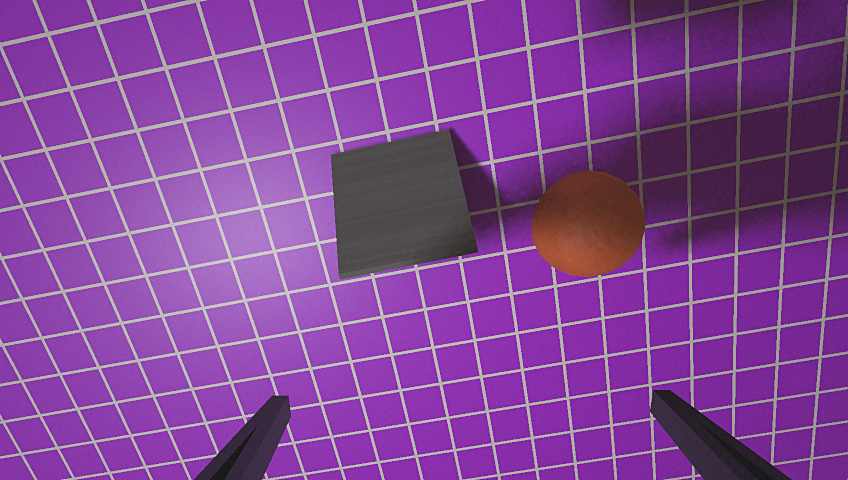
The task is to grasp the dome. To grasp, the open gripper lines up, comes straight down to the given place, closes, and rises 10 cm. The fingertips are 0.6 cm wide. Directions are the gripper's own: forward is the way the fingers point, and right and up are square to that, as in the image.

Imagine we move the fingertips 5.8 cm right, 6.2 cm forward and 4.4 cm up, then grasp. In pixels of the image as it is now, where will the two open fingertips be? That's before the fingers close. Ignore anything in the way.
(489, 189) and (725, 184)

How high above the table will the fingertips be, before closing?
1.5 cm

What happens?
It slips out as the fingers close.

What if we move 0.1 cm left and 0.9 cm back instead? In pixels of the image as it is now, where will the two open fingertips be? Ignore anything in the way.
(271, 433) and (670, 427)

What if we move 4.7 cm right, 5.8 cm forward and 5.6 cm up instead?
(461, 157) and (710, 152)

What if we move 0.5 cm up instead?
(287, 389) and (654, 383)
